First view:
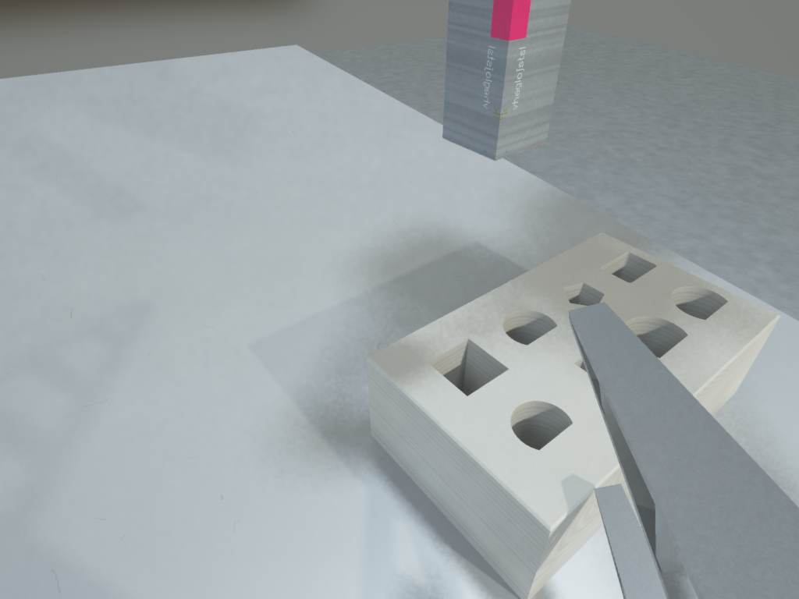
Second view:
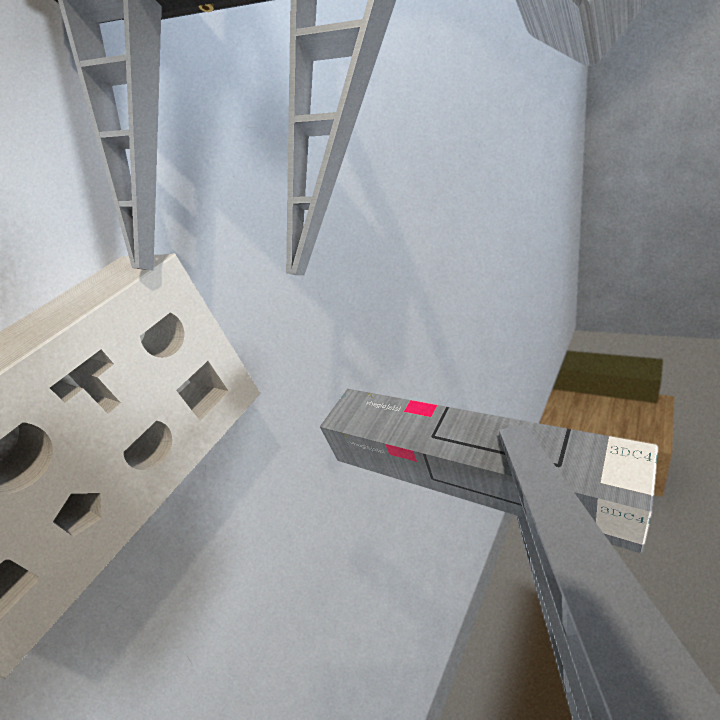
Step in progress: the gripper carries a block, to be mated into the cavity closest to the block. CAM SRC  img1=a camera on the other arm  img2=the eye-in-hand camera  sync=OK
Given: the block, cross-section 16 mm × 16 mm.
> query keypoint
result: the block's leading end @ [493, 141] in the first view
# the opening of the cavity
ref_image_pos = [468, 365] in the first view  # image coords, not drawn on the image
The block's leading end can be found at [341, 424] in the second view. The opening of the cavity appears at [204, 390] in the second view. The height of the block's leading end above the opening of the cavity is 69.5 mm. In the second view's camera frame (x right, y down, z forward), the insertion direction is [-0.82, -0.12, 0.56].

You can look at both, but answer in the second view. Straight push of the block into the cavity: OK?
Yes. It's lined up and straight, so guide it straight in.
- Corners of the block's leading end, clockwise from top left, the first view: [442, 139], [492, 123], [546, 143], [495, 161]
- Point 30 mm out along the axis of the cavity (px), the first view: [476, 286]
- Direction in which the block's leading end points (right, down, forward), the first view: [0.00, 0.78, 0.62]
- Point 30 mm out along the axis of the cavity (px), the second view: [255, 403]
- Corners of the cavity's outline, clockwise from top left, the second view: [176, 390], [208, 360], [228, 391], [200, 421]
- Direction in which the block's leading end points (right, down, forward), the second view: [-0.82, -0.12, 0.56]
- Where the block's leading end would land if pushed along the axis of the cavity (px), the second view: [203, 390]
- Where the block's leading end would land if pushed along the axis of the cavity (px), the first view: [469, 365]
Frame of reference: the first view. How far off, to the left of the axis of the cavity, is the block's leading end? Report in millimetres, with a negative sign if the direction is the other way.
-0.3
